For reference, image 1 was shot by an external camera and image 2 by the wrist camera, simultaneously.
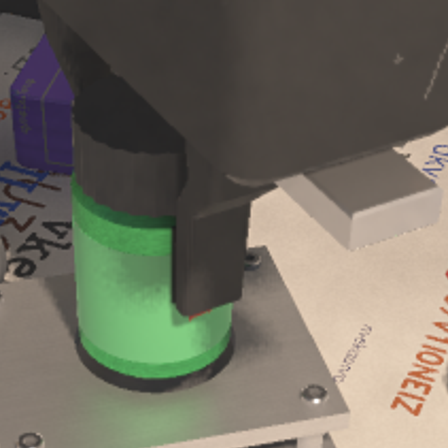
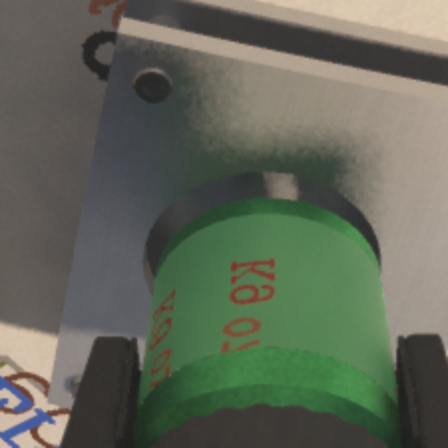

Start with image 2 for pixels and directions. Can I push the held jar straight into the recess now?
Yes. It's lined up and straight, so push it straight in.
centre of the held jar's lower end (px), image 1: (155, 336)
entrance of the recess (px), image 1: (155, 339)
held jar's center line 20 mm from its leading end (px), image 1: (154, 251)
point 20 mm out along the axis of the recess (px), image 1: (154, 256)
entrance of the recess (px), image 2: (262, 269)
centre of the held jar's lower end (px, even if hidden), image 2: (268, 278)
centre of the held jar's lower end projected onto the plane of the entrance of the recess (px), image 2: (268, 271)
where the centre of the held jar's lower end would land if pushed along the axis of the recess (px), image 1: (155, 342)
